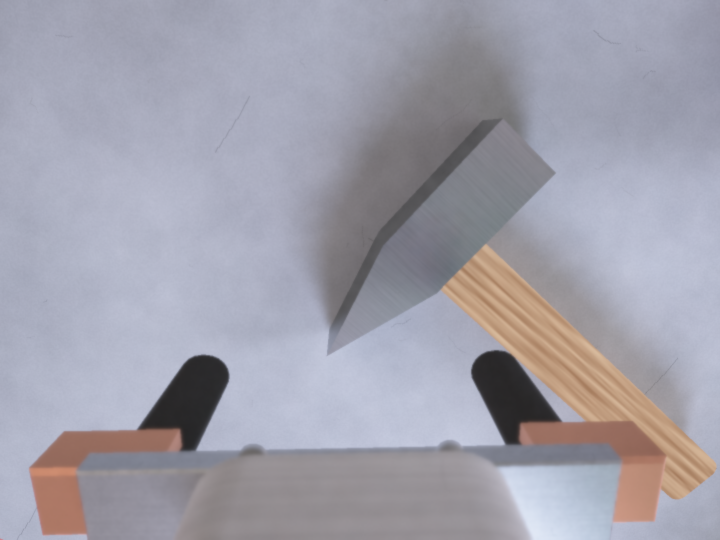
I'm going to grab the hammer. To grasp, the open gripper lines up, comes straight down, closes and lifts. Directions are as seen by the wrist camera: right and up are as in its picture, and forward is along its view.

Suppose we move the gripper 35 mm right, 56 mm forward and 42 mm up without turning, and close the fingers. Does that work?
Yes.
